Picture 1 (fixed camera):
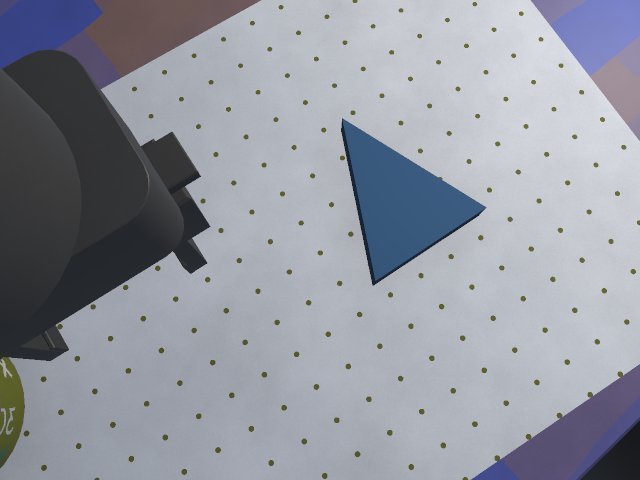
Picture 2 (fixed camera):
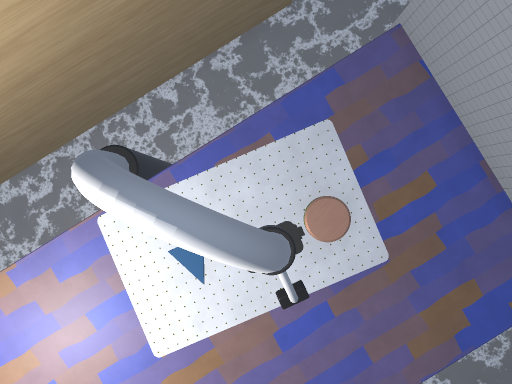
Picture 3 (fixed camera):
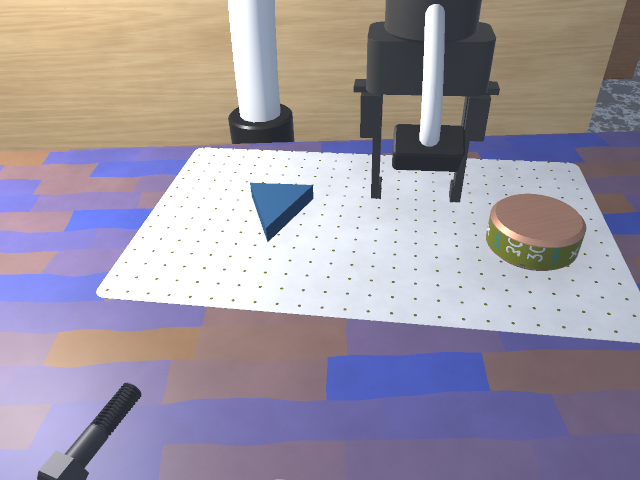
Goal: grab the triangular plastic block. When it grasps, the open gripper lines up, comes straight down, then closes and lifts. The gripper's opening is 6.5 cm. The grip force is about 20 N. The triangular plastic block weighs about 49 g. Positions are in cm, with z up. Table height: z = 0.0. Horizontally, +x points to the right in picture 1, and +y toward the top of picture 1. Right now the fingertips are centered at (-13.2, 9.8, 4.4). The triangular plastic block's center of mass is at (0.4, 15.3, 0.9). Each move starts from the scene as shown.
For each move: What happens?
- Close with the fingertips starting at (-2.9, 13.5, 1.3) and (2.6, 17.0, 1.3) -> It's held firmly, and lifts cleanly.
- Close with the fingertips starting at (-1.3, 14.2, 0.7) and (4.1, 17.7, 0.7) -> A finger hits the triangular plastic block on the way in.
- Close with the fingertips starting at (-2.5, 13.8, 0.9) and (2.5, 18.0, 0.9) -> It's held firmly, and lifts cleanly.
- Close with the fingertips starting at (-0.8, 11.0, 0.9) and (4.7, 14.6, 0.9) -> A finger hits the triangular plastic block on the way in.
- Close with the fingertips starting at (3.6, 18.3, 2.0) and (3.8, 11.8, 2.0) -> The fingers miss it, and close on air.
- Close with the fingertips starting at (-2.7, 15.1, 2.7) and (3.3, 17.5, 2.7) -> The fingers miss it, and close on air.
